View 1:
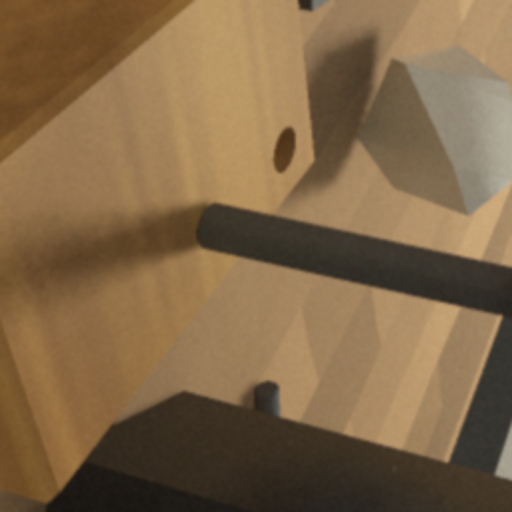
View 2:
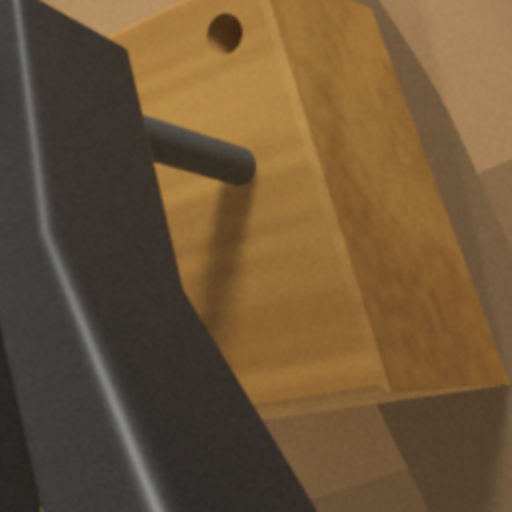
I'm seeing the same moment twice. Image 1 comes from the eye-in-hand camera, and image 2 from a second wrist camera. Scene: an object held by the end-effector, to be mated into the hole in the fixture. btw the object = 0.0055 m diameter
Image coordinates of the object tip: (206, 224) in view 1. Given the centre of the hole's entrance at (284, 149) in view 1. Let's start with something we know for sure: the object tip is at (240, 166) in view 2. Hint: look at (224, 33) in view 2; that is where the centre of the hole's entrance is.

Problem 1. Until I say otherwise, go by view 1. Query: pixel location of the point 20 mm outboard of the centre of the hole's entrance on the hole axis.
(425, 179)

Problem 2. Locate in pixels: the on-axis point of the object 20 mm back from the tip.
(369, 260)

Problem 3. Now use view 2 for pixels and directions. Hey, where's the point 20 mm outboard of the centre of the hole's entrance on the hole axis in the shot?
(140, 7)

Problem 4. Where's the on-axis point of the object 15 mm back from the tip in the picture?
(178, 147)

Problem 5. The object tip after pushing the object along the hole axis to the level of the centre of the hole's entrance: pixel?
(241, 166)

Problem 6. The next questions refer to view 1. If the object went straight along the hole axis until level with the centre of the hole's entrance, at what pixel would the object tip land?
(204, 224)

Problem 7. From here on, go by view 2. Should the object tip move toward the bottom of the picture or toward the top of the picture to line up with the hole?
up

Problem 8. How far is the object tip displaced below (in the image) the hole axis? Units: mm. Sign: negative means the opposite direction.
18

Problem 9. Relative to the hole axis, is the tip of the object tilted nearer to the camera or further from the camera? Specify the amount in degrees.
1° further

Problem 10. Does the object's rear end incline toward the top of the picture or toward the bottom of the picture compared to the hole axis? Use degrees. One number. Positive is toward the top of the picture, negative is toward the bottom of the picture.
4

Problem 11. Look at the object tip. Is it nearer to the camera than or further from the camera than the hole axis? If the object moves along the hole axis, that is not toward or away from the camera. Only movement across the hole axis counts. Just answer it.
nearer

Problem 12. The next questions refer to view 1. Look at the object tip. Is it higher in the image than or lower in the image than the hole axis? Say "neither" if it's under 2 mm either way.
lower

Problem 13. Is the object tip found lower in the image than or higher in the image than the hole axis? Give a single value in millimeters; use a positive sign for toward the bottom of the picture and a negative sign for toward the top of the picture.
11
